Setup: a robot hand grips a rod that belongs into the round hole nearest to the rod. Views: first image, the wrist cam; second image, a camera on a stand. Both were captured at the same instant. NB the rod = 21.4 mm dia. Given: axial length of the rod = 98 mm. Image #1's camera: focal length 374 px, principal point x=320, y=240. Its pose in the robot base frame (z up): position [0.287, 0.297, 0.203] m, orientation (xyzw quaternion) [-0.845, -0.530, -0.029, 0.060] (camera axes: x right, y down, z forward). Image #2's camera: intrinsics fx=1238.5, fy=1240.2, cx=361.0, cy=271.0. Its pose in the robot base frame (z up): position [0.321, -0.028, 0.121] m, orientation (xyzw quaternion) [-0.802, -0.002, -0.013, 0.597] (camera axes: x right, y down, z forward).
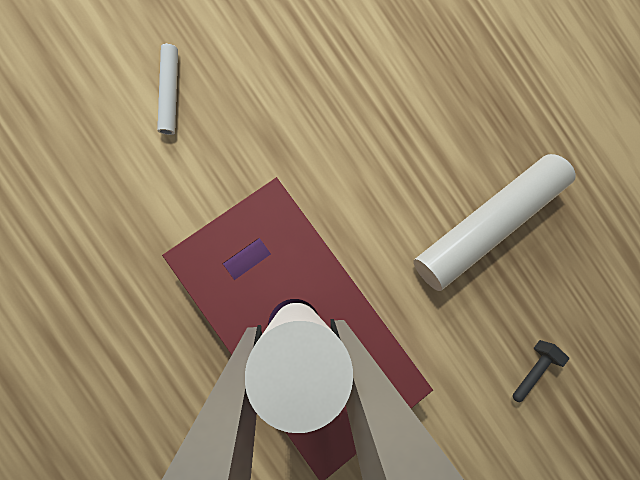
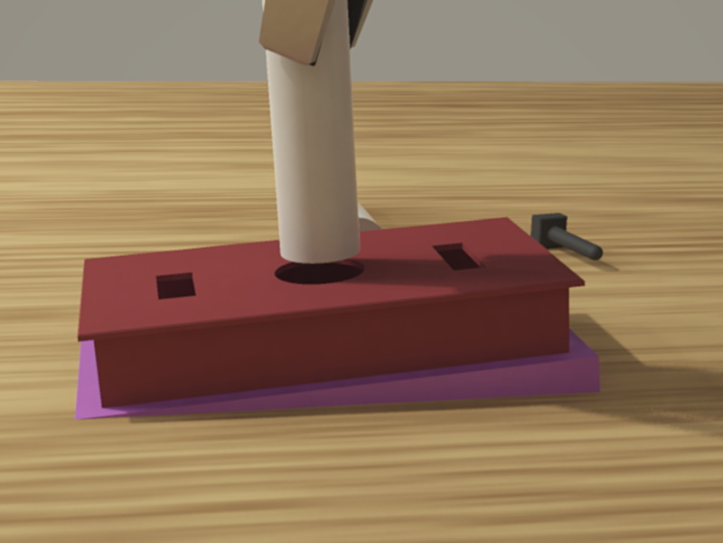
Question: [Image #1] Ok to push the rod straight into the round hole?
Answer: Yes. It's lined up and straight, so slide it straight in.

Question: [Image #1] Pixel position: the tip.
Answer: x=296, y=326

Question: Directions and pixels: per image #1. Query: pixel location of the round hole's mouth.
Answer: x=294, y=325

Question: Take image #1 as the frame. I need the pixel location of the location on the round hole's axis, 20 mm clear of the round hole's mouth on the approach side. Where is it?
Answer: x=294, y=329

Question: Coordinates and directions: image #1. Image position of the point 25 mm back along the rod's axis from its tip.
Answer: x=296, y=333

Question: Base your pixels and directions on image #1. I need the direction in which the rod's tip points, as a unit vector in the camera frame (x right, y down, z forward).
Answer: [-0.07, 0.13, 0.99]

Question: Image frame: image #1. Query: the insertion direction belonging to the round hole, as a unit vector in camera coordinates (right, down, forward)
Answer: [-0.07, 0.13, 0.99]

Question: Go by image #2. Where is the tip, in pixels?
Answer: x=320, y=251

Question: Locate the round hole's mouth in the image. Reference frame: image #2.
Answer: x=319, y=270

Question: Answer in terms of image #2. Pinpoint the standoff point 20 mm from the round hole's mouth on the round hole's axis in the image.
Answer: x=315, y=198

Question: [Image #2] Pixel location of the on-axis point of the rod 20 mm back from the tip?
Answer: x=316, y=178

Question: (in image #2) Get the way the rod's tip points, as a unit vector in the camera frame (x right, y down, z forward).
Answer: [0.05, 0.95, 0.30]

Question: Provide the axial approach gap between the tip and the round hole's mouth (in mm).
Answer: 5.2

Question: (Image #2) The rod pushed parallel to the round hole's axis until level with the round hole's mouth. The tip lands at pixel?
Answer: x=321, y=269

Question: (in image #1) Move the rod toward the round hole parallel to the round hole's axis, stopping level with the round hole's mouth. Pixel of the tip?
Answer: x=296, y=325
